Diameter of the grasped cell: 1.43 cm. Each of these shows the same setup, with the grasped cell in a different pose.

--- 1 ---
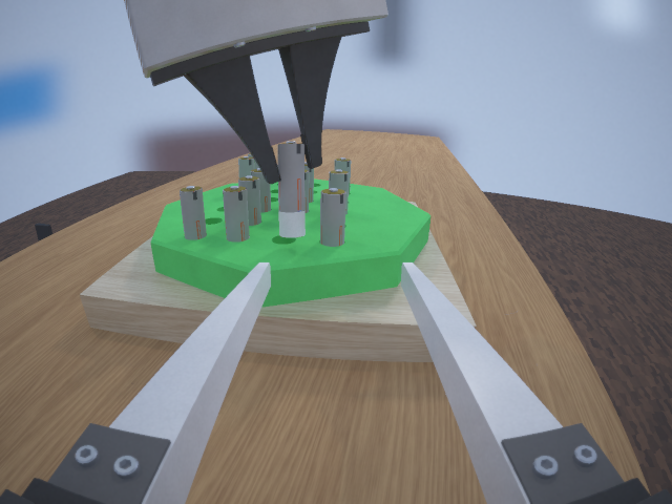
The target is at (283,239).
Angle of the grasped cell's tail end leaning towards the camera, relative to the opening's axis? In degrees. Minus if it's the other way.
-9
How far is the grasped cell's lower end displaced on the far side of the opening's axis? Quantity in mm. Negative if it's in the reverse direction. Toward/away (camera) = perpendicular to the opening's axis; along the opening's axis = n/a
-13.1
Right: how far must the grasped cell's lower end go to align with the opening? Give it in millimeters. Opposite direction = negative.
-4.9
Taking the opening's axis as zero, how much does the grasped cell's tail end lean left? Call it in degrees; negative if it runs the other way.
0
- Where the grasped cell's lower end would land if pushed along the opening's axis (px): (292,247)
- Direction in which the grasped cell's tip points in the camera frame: [0.00, 0.97, 0.26]
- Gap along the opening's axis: 7.5 mm

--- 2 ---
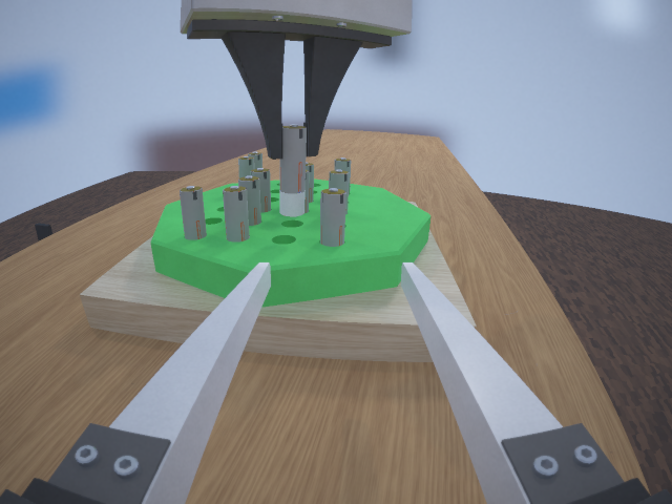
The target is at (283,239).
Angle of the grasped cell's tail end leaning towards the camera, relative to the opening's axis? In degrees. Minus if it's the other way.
2
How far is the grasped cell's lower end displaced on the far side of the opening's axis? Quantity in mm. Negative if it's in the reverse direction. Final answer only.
1.8
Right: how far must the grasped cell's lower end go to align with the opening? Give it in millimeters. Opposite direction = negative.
-5.2
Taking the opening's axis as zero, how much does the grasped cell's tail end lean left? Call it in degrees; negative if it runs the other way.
-1
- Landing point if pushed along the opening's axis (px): (292,238)
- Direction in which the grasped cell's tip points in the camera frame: [-0.05, 0.90, 0.43]
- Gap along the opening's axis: 15.7 mm

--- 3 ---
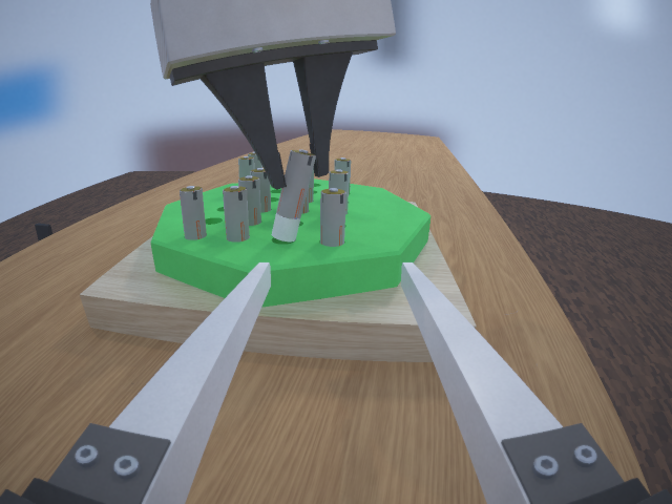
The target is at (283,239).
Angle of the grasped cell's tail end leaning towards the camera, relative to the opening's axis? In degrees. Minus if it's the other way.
-1
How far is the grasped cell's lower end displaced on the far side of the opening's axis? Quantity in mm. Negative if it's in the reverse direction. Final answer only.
-4.3
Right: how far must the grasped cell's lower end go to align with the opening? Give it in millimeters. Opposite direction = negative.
0.2
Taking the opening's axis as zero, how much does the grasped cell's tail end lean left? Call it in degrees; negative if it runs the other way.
-14
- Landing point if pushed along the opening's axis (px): (283,242)
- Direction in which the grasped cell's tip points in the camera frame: [-0.25, 0.91, 0.33]
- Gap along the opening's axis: 3.1 mm

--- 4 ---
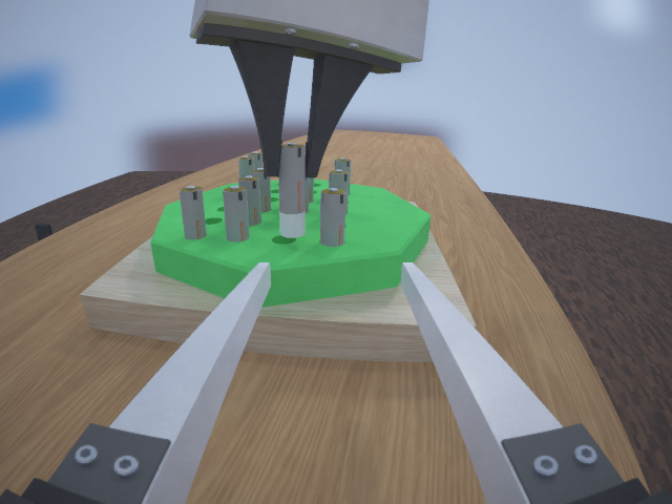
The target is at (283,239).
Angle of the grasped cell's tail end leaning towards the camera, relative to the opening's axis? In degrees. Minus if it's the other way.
0
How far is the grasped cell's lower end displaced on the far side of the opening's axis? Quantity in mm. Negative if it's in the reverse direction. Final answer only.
-7.3
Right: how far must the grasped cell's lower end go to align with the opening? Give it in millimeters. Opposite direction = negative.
-5.2
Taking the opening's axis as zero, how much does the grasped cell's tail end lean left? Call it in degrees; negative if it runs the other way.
0
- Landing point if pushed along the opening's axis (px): (292,244)
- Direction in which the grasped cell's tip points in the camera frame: [-0.03, 0.92, 0.40]
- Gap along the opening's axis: 6.2 mm

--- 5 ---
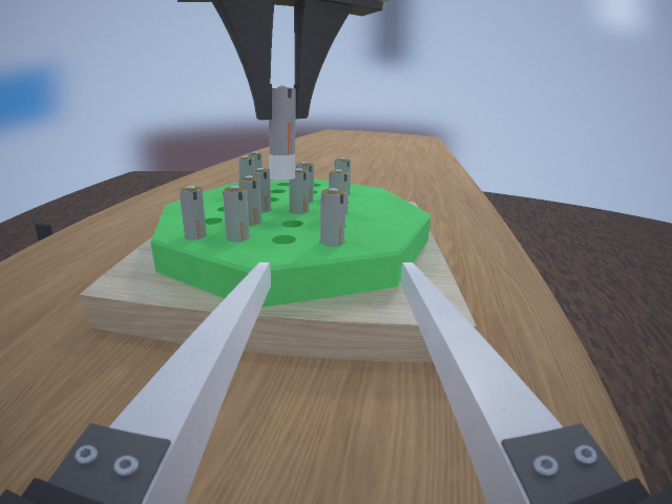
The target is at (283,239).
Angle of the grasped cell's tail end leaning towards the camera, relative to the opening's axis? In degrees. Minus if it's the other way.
0
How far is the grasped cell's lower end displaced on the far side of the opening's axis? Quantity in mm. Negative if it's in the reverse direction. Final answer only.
0.0
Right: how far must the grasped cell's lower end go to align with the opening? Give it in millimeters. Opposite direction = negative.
0.0
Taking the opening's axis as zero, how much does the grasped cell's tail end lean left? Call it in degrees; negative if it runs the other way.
0
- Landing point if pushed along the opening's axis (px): (283,239)
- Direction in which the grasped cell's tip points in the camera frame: [-0.03, 0.92, 0.40]
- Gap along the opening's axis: 37.0 mm

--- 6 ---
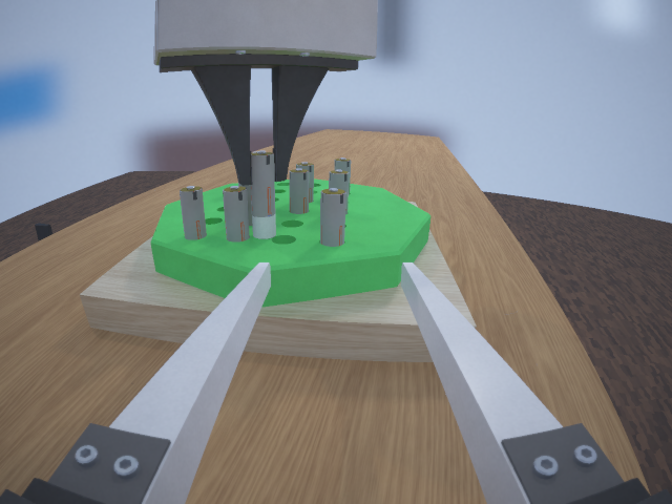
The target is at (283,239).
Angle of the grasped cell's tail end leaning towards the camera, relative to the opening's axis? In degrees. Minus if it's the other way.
0
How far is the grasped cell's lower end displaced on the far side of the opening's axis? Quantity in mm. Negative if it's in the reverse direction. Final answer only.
8.0
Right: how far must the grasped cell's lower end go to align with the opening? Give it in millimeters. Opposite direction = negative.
11.5
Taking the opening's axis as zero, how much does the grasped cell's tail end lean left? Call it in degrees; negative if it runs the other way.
0
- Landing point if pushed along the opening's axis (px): (264,235)
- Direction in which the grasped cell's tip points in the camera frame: [-0.03, 0.92, 0.40]
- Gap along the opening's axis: 0.1 mm

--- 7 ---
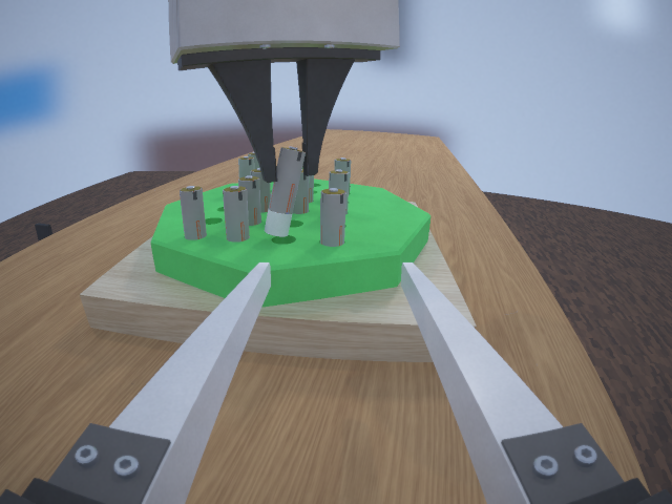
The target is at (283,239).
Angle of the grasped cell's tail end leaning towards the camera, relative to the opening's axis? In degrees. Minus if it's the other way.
-5
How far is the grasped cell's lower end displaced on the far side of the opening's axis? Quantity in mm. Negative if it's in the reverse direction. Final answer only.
0.8
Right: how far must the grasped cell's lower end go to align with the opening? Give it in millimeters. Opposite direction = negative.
4.5
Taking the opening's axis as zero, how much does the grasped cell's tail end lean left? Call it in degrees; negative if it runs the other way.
-13
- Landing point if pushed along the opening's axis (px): (276,239)
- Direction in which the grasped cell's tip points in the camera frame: [-0.23, 0.93, 0.28]
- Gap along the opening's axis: 3.8 mm

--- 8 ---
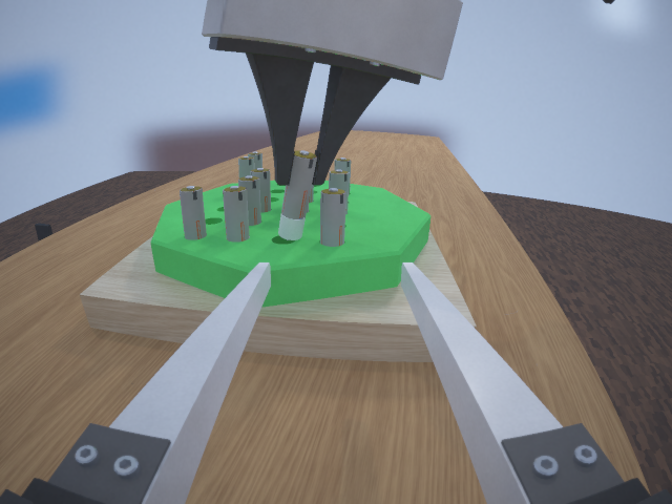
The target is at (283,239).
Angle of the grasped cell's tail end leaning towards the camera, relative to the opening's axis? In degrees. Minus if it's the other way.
8
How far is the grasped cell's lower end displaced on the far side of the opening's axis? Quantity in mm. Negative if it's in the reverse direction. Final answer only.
1.6
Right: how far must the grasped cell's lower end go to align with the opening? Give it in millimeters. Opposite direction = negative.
-3.8
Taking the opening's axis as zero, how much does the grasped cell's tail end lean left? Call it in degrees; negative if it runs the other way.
-9
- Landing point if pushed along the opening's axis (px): (290,238)
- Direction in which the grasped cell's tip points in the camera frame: [-0.20, 0.84, 0.50]
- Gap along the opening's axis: 2.3 mm
